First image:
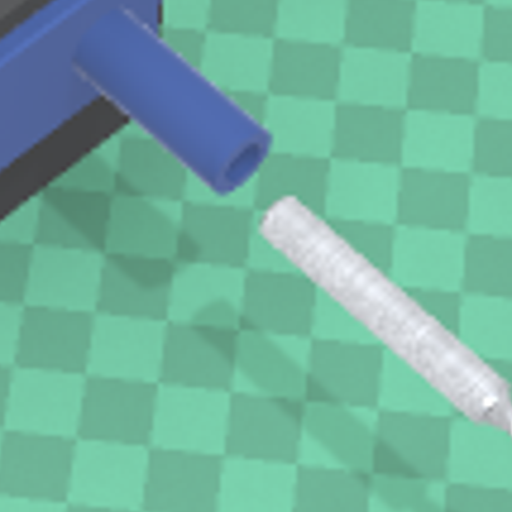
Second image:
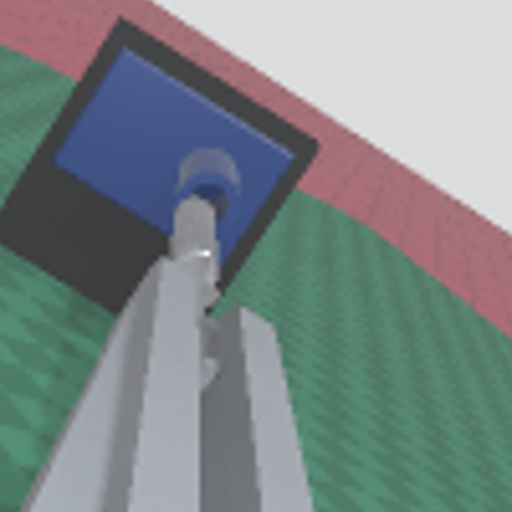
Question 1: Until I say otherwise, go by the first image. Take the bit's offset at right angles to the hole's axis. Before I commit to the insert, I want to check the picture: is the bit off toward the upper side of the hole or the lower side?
It's off toward the lower side in the picture.
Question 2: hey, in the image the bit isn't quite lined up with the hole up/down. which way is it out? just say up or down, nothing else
down
